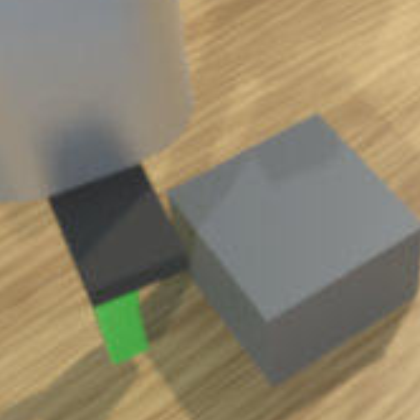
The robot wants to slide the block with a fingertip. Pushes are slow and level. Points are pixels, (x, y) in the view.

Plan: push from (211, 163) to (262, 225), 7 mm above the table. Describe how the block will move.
It slides along with almost no turn.
